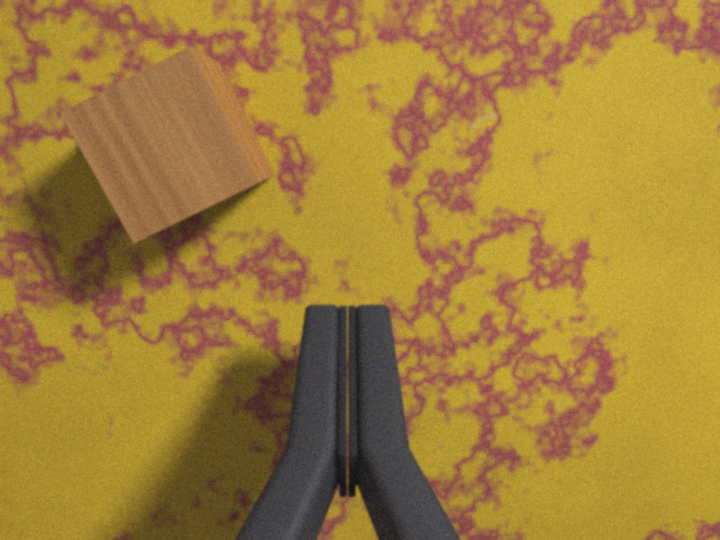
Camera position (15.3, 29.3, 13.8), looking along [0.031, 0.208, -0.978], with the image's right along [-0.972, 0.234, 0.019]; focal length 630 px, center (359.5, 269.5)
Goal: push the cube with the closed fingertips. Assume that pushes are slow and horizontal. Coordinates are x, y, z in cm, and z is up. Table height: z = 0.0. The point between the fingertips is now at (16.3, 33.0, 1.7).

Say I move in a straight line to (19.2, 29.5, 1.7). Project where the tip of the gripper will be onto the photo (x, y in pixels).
(153, 197)

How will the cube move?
It slides, and turns clockwise by about 25° (seen from above).
